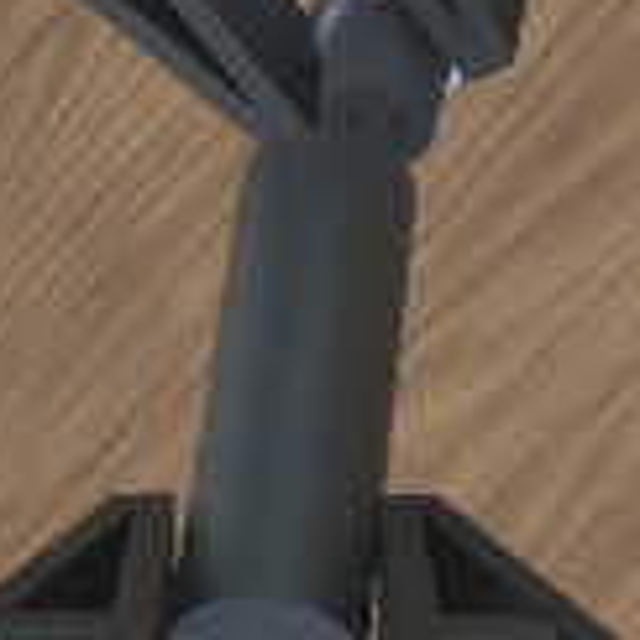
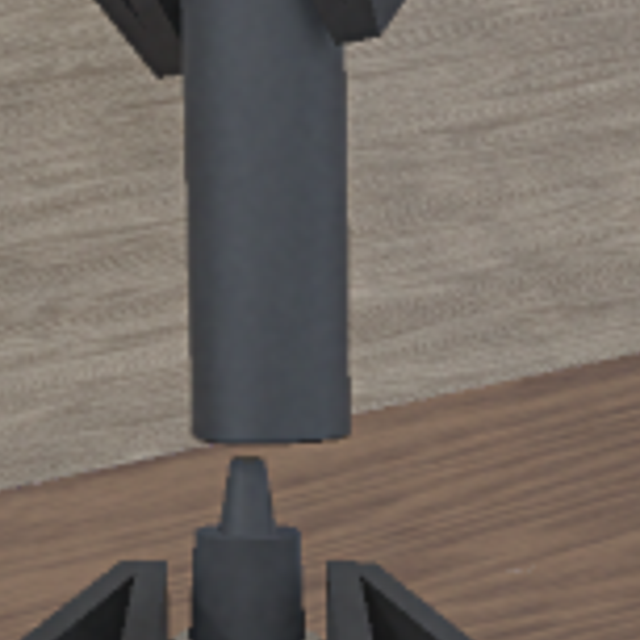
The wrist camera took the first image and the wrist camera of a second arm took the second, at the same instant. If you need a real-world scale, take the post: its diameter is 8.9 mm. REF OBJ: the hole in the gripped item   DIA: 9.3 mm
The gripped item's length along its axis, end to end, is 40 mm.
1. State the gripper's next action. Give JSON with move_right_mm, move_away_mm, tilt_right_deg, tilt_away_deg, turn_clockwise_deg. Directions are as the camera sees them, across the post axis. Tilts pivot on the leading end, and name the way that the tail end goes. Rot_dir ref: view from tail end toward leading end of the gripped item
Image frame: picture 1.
{"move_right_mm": 2.3, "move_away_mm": 0.0, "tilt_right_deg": -3, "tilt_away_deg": -1, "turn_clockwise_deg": 0}
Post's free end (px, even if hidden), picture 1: (366, 179)
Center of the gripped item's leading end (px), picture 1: (328, 190)
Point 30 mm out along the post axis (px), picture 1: (302, 510)
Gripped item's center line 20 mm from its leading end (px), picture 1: (298, 412)
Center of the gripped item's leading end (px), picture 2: (271, 438)
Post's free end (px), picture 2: (247, 458)
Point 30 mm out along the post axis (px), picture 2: (248, 47)
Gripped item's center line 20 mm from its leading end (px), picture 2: (266, 163)
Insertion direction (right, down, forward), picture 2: [-0.01, 0.98, 0.20]
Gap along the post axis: 1.8 mm
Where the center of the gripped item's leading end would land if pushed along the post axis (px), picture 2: (271, 461)
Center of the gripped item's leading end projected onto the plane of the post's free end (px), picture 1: (332, 172)
